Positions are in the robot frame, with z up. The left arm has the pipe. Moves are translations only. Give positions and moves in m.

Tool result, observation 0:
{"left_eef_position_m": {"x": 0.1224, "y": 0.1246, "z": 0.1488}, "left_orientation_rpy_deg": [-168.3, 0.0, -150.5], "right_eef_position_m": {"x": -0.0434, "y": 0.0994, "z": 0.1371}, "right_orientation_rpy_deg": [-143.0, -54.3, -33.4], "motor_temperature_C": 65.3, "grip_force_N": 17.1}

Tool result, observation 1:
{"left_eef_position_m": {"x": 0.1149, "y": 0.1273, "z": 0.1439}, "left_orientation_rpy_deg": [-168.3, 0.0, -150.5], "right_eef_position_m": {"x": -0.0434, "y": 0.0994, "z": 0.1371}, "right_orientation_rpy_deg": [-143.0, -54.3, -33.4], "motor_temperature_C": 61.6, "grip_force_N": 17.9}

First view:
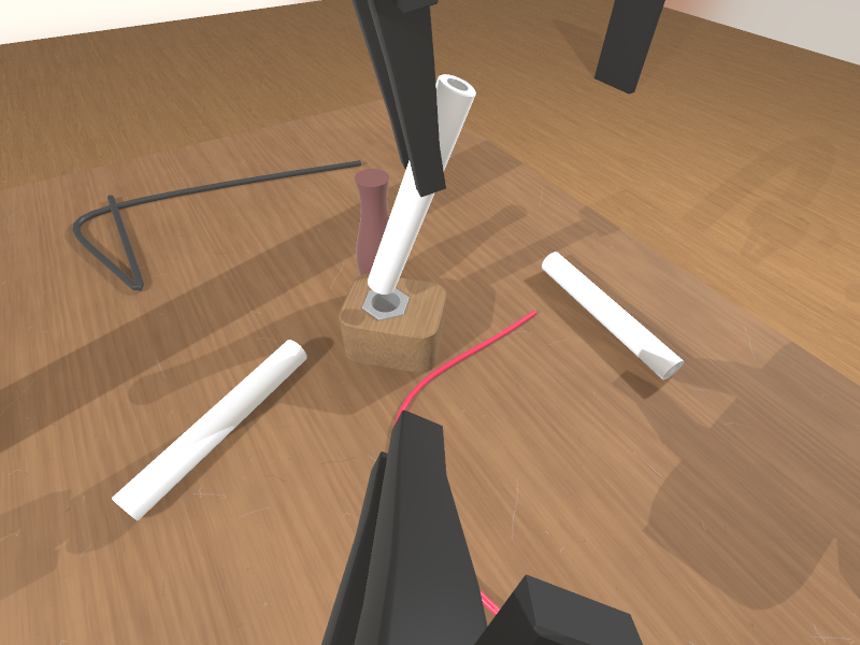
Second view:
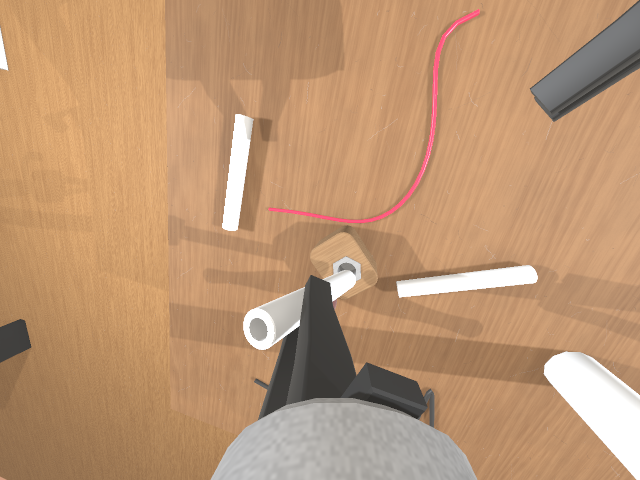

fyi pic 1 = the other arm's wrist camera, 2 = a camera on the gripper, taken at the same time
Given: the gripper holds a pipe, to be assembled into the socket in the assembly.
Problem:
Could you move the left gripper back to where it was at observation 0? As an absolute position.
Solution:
{"x": 0.1224, "y": 0.1246, "z": 0.1488}
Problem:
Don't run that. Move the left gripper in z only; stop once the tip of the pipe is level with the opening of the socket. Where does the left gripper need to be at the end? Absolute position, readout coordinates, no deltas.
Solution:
{"x": 0.1149, "y": 0.1273, "z": 0.1268}
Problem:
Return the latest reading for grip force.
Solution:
17.9 N
